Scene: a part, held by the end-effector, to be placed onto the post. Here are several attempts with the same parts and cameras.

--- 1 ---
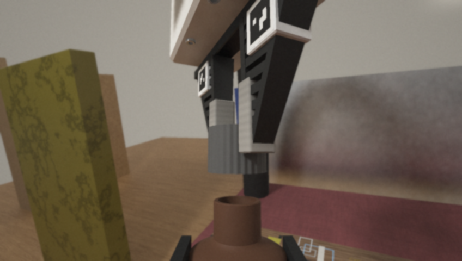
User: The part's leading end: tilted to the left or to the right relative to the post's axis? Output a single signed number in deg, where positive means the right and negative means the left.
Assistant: 0
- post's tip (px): (237, 199)
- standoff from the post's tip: 11.9 mm

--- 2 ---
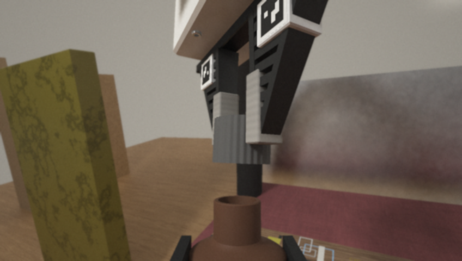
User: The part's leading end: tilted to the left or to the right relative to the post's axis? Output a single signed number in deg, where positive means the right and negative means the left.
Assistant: -2
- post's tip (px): (237, 199)
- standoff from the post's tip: 15.5 mm

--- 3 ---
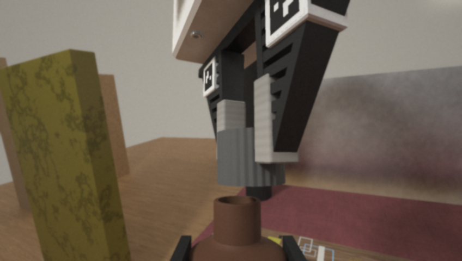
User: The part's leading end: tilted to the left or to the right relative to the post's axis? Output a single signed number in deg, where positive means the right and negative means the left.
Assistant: 1
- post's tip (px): (237, 199)
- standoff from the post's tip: 8.6 mm

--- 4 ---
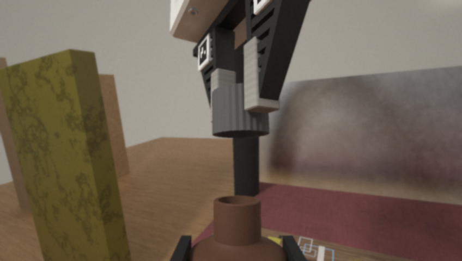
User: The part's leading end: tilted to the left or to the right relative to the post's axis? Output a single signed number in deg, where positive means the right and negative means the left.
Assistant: 1
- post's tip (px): (237, 199)
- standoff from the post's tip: 28.3 mm

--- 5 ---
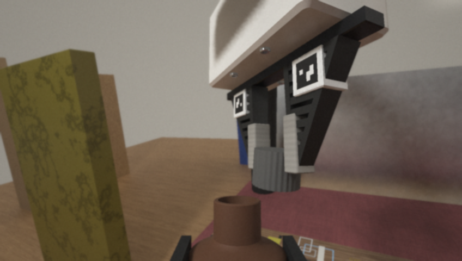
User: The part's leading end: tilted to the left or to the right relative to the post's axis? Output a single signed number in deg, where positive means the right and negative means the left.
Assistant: -4
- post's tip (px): (237, 199)
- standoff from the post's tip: 3.1 mm

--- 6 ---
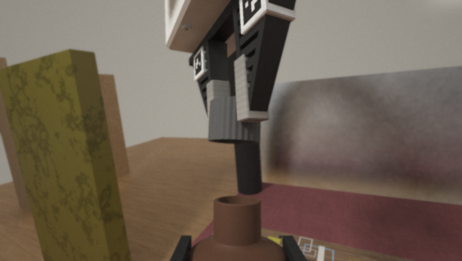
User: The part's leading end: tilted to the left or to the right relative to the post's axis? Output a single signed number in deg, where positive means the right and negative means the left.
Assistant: -2
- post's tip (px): (237, 199)
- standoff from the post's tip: 25.6 mm
